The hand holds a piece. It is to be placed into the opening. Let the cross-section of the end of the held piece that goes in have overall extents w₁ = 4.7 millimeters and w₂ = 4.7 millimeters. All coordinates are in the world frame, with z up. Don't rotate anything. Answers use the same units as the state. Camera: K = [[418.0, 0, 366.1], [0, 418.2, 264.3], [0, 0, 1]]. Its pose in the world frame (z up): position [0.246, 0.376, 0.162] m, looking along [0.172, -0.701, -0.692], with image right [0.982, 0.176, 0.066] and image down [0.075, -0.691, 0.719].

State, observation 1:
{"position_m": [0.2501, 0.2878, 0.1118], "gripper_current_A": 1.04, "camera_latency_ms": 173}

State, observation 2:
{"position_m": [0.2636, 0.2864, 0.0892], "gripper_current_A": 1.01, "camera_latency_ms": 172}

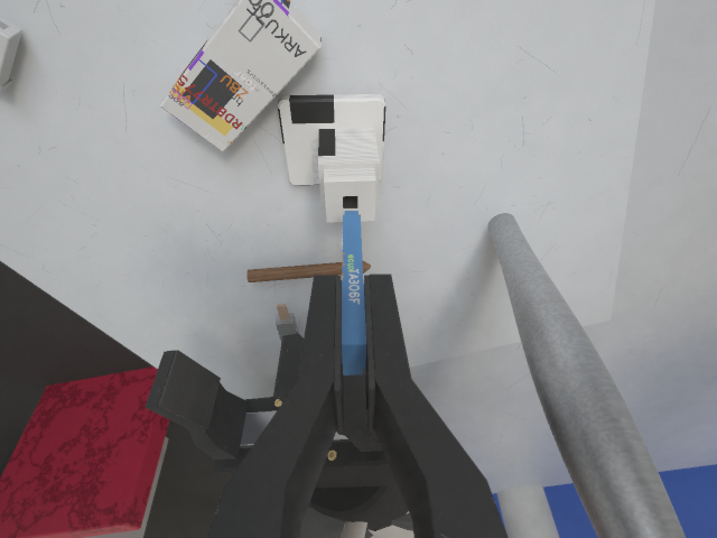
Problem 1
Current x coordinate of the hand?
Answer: 0.2636

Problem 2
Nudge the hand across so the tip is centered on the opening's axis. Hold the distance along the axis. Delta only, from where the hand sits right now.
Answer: [0.0006, -0.0032, 0.0000]

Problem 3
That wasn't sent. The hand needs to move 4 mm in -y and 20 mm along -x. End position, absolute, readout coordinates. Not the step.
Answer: [0.2436, 0.2824, 0.0892]
